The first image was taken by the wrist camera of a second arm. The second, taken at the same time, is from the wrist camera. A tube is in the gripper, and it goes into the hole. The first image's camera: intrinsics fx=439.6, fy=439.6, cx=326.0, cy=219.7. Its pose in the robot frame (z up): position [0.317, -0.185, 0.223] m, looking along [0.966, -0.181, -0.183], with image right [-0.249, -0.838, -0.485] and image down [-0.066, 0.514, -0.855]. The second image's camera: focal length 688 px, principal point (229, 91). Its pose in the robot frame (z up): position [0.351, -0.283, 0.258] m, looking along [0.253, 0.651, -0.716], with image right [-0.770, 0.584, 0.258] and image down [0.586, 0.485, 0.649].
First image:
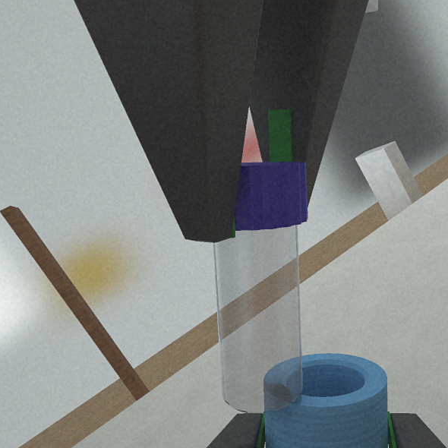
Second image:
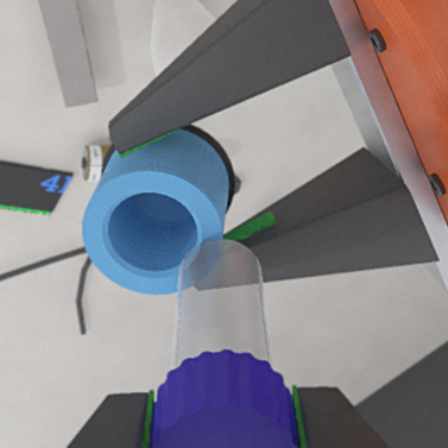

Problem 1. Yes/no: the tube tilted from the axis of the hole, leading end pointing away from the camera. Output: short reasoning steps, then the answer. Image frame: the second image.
If it were straight, the tube would be seen about 35° from end-on
It's seen about 32° from end-on
Its back end leans 35 - 32 = 3° towards the camera, so its leading end points away from the camera
So: Yes
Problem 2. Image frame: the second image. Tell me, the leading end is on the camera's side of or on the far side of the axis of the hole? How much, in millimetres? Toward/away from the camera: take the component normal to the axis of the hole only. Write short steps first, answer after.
The second image: leading end at (220, 273), hole at (151, 235)
The first image: leading end at (263, 392), hole at (325, 376)
Let g be the gap along the axis, d the offset away from the second image's camera, and s the offset to the right in the second image
s ≈ 15.5 mm
In the second image it looks 3.6 mm out along the axis: 0.54 g + 0.84 d - 0.08 s = 3.6
In the first image it looks -3.0 mm out along the axis: 0.92 g + 0.24 d - 0.32 s = -3.0
Solving: g = 0.8 mm, d = 5.3 mm
So: 5.3 mm to the far side
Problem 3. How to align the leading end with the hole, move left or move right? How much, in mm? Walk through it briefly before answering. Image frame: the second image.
Leading end at (220, 273), hole at (151, 235)
Gap along the axis ≈ 0.8 mm
Pushed straight in, it lands at (220, 271)
Its miss has a component of 74.3 px right
Scale that way ≈ 4.8 px/mm
Offset = 74.3 / 4.8 = 15.5 mm
So: 15.5 mm left
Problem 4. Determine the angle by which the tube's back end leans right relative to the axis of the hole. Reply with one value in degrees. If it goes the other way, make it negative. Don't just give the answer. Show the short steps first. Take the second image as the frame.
Leading end at (220, 273)
30 mm back along its center line: (222, 372)
If it were straight, that would be at (208, 377)
The difference has a component of 12.6 px right
At about 5.96 px/mm, that's 12.6 / 5.96 = 2.1 mm
Its back end leans asin(2.1 / 30) = 4° that way, so its leading end points left
So: +4
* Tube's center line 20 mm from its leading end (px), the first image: (259, 304)
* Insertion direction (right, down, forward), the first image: [0.02, 1.00, 0.07]
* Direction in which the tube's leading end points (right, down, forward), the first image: [0.02, 0.99, 0.16]
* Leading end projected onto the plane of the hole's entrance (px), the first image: (263, 396)
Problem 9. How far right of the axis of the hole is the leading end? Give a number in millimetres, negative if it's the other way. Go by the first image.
-14.2
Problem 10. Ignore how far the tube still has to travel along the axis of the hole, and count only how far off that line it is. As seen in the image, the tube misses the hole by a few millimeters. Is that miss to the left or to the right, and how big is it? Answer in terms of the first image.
To the left, 14.2 mm
